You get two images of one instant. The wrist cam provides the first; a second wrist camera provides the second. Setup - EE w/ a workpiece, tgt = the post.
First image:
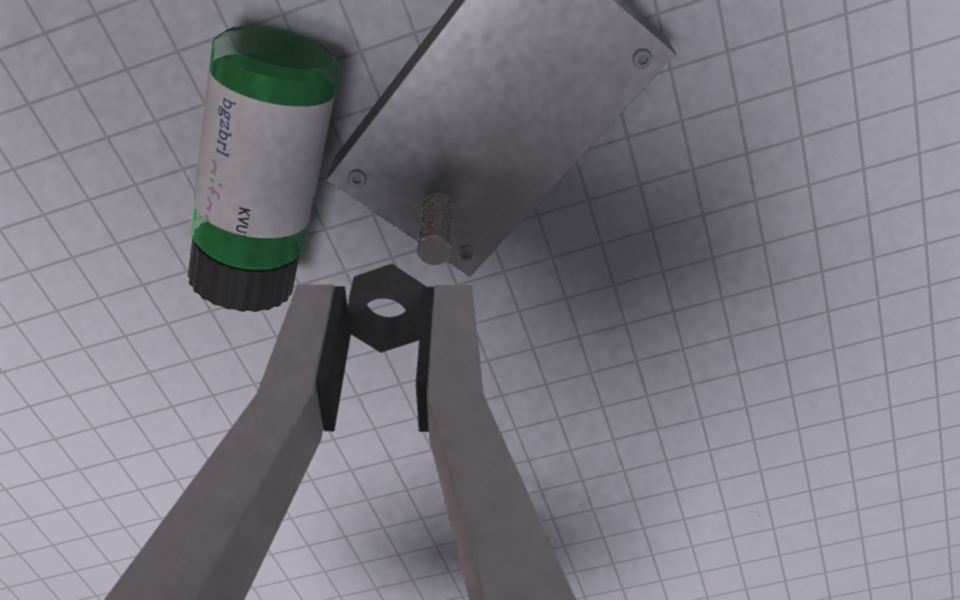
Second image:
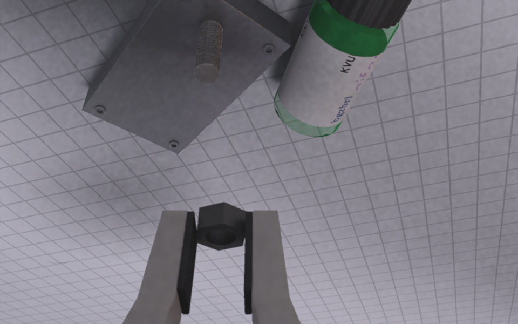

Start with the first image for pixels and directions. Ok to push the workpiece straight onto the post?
Not yet. Shift the workpiece 7.9 mm right and 13.4 mm farther from the camera. Then push it straight on.
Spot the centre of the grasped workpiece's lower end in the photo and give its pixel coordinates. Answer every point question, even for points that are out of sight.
(388, 297)
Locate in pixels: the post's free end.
(433, 251)
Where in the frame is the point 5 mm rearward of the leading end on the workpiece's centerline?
(385, 313)
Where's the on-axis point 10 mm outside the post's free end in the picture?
(431, 274)
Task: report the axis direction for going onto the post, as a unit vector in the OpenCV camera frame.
[0.00, -0.54, 0.84]
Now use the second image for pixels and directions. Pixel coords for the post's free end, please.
(206, 74)
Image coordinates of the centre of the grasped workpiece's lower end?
(221, 215)
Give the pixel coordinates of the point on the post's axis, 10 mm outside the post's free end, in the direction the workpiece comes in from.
(204, 96)
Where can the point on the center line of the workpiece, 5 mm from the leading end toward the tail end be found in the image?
(220, 231)
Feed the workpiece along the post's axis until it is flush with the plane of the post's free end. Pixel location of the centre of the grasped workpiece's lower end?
(227, 107)
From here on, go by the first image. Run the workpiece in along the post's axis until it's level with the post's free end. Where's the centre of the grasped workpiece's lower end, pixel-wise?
(405, 194)
